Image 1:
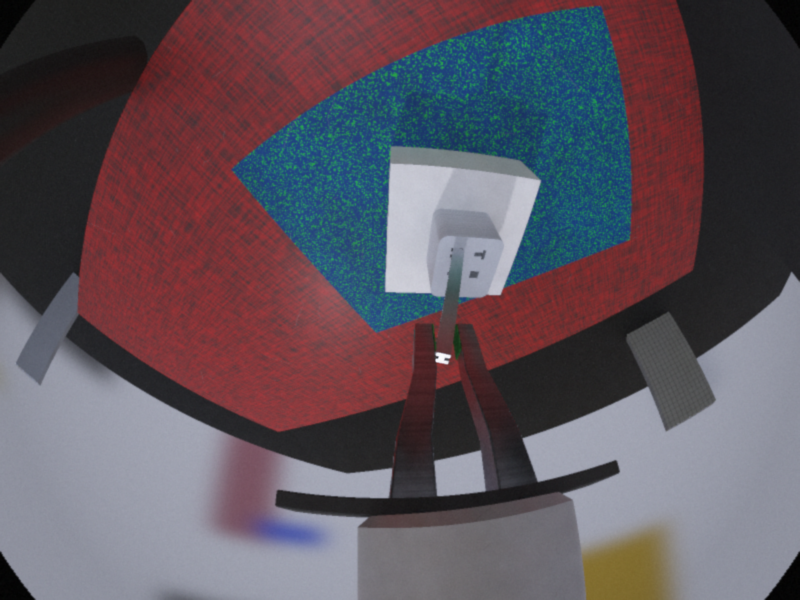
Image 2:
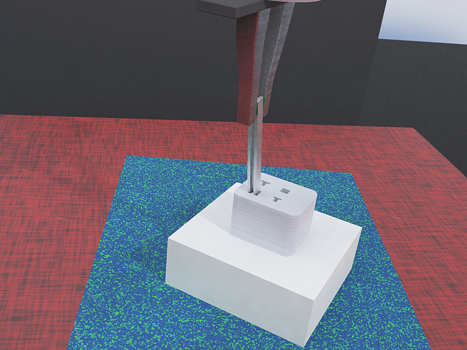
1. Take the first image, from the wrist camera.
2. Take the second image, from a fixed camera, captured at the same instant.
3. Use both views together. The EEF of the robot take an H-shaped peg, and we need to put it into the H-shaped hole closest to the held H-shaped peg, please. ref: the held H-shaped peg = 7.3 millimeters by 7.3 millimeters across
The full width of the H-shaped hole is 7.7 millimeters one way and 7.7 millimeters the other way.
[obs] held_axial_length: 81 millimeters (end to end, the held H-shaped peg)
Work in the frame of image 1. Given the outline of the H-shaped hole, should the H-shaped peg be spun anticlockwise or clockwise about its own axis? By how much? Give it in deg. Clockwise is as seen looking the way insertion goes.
0°

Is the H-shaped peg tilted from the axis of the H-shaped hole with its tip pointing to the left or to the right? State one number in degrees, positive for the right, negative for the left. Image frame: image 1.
14

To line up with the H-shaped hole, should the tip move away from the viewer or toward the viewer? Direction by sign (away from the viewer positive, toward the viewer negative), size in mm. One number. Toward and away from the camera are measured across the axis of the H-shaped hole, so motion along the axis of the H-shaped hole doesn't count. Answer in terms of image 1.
0.7

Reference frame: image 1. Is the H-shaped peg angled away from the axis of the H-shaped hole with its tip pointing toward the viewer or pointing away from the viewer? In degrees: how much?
5° away

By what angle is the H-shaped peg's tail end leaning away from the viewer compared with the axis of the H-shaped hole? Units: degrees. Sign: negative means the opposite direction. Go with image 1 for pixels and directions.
-5
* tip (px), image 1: (457, 253)
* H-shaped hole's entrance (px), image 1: (456, 253)
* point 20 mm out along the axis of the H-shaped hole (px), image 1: (461, 273)
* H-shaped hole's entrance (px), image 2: (254, 191)
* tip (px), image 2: (253, 189)
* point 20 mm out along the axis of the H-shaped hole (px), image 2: (258, 168)
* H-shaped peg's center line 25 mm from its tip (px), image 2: (254, 164)
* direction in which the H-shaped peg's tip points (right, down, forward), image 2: [0.01, 0.75, 0.66]
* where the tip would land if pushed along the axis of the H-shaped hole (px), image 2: (253, 191)
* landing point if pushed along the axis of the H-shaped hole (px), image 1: (457, 252)

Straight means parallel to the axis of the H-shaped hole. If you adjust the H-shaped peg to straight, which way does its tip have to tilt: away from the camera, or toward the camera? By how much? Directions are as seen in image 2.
Toward the camera, 14 degrees

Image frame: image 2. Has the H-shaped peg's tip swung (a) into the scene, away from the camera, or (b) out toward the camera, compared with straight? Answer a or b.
a
